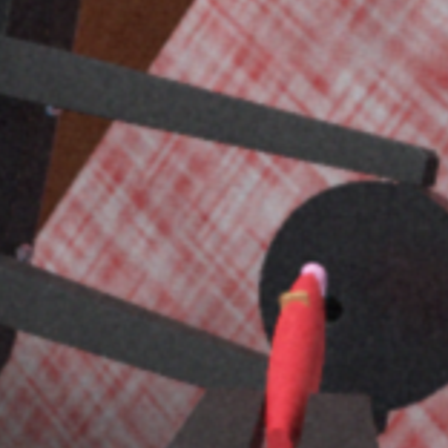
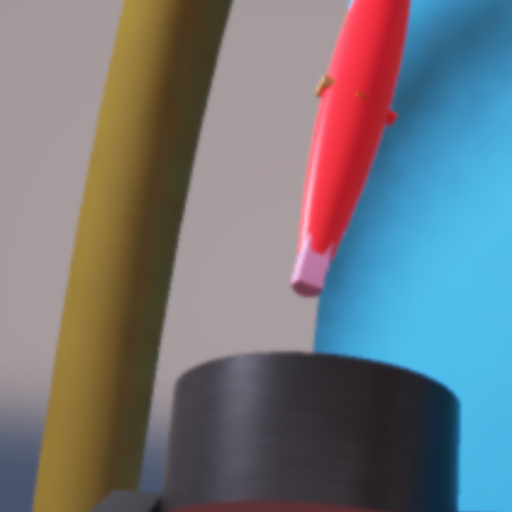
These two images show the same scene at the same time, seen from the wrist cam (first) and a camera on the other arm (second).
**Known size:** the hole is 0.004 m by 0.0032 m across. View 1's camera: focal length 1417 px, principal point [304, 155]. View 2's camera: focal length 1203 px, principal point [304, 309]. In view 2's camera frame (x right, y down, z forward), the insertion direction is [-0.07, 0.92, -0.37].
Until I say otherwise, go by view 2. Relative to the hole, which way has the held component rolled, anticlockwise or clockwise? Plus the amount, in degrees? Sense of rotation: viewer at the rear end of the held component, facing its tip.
anticlockwise, 19.0°
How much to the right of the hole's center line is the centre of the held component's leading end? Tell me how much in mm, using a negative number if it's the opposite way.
-5.2
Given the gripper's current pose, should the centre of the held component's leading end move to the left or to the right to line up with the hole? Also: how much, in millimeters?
right, 5.2 mm
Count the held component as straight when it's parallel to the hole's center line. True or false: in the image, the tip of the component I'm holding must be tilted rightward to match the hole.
True
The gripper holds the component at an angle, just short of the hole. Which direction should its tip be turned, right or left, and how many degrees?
Right, 8.2 degrees
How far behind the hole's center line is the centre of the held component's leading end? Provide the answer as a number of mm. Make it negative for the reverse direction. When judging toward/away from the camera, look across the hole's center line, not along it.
0.0
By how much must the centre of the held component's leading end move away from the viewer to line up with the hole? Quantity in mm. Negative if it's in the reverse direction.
0.0
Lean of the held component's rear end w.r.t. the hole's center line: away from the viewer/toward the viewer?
away
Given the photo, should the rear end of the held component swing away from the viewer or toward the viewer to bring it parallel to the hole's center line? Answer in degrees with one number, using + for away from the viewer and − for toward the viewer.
-14.1
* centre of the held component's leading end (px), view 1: [313, 277]
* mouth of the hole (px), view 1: [329, 310]
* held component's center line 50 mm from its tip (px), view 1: [291, 385]
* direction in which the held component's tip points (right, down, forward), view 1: [0.05, -0.14, 0.99]
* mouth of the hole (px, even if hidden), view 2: [345, 387]
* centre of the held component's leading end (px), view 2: [306, 288]
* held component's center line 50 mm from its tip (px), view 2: [380, 11]
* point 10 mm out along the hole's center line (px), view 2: [350, 305]
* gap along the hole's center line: 11.8 mm
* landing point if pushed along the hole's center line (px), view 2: [298, 384]
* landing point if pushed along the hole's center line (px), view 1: [334, 274]
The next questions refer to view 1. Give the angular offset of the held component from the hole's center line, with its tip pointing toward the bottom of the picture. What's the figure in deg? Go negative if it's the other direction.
-10.3
